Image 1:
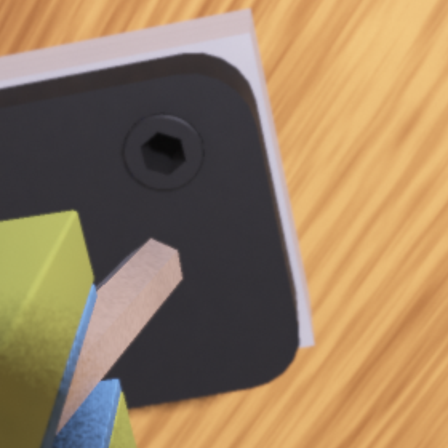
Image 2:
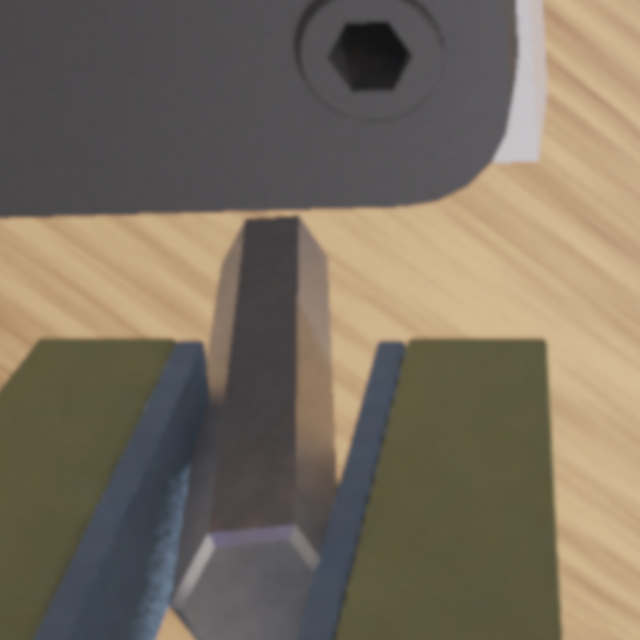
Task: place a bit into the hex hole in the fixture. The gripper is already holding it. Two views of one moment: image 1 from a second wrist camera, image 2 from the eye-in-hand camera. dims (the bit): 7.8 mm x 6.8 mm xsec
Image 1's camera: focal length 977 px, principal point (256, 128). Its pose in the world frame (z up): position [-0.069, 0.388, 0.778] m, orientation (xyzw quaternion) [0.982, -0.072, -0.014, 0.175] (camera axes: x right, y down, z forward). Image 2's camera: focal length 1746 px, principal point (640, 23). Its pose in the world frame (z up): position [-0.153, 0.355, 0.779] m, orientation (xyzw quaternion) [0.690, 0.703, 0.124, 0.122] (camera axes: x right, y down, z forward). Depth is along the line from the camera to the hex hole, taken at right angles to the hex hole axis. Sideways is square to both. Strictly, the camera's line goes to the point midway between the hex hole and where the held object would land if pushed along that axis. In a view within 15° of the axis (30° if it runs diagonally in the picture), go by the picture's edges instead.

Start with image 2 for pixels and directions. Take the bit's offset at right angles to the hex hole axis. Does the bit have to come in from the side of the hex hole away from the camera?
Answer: Yes
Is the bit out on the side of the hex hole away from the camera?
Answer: Yes
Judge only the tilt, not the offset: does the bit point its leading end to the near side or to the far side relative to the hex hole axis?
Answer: Far side
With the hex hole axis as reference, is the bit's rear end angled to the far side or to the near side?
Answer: Near side
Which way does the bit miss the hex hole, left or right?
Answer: left
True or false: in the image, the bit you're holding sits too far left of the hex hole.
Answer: True
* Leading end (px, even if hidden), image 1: (156, 265)
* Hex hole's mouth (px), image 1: (163, 153)
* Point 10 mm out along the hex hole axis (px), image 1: (157, 177)
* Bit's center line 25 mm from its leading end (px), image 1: (89, 339)
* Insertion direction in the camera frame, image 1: [0.00, -0.35, 0.94]
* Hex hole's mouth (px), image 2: (370, 56)
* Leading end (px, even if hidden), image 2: (274, 258)
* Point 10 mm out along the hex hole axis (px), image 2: (353, 97)
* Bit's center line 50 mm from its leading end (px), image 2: (256, 582)
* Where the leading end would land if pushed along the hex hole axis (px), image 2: (350, 77)
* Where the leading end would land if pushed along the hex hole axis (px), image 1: (177, 162)
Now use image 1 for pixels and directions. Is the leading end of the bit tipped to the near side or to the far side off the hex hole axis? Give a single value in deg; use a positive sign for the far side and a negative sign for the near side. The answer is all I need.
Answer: 6.2
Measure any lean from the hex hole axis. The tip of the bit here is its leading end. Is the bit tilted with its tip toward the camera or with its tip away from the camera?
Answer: It's tilted 6.2° with its tip away from the camera.
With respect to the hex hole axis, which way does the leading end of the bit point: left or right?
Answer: Right
